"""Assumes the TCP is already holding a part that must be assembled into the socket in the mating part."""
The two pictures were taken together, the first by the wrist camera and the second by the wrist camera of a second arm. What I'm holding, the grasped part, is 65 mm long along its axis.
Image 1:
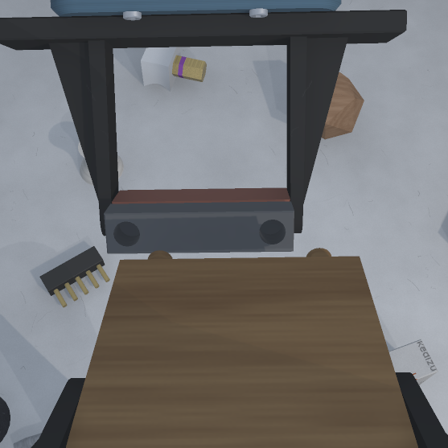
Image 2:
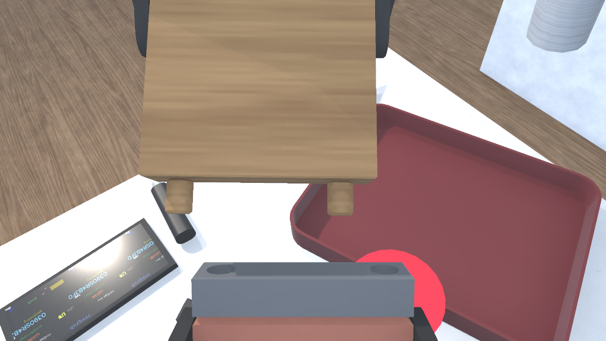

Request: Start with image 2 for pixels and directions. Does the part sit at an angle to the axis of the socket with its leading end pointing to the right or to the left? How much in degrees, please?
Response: Left, 1 degree
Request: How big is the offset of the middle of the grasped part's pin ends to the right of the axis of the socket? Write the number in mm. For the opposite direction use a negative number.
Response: -10.7
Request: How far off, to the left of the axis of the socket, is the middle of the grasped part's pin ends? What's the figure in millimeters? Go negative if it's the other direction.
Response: 10.7
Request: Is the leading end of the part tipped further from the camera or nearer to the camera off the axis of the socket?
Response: Nearer
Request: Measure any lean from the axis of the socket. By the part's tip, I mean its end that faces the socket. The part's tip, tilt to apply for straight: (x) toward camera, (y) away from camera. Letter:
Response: y
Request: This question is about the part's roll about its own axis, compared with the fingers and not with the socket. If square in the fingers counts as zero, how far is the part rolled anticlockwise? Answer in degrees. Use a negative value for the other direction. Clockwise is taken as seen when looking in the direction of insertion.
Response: 0
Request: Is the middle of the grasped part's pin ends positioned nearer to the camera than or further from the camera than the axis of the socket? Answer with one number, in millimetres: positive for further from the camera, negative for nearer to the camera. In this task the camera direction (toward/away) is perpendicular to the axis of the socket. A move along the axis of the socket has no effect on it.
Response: 2.9
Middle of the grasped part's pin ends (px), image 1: (239, 258)
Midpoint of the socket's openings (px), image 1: (199, 233)
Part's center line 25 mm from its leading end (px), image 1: (239, 324)
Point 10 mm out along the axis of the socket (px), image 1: (197, 245)
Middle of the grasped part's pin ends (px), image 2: (259, 214)
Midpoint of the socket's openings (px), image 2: (302, 269)
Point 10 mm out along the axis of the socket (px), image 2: (302, 229)
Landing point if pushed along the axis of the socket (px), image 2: (260, 266)
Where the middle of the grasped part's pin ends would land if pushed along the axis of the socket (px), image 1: (238, 240)
